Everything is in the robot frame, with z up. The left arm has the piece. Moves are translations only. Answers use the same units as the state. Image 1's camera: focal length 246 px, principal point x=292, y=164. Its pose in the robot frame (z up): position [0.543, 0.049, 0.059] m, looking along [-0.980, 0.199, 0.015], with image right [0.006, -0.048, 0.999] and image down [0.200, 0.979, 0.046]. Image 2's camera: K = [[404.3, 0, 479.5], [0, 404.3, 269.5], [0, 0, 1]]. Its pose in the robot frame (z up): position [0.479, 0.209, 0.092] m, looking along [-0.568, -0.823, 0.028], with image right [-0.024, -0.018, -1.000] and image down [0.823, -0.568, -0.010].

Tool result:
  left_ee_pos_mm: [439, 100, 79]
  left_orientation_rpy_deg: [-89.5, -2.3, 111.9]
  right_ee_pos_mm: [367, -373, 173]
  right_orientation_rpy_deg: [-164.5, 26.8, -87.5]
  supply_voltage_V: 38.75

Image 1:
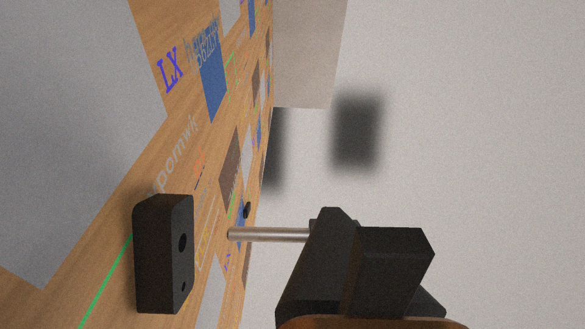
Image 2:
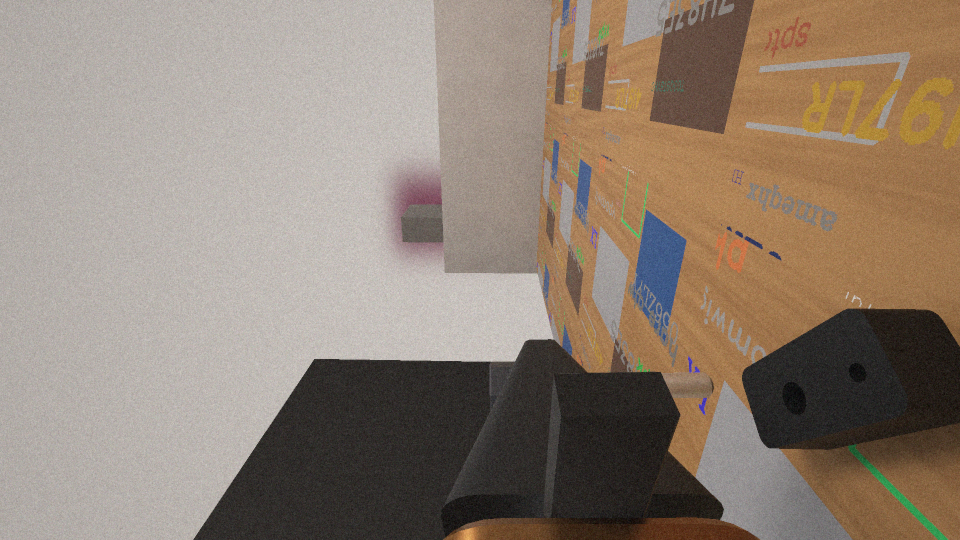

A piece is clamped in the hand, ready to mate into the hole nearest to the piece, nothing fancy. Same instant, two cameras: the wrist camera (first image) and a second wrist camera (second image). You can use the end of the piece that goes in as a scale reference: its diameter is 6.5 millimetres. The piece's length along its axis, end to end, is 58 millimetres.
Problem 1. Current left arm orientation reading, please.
[-89.5, -2.3, 111.9]
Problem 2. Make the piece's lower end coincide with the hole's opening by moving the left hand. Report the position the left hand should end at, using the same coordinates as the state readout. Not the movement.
[443, 103, 60]
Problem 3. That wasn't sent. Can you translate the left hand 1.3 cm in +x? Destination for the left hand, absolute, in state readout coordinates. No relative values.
[452, 100, 79]
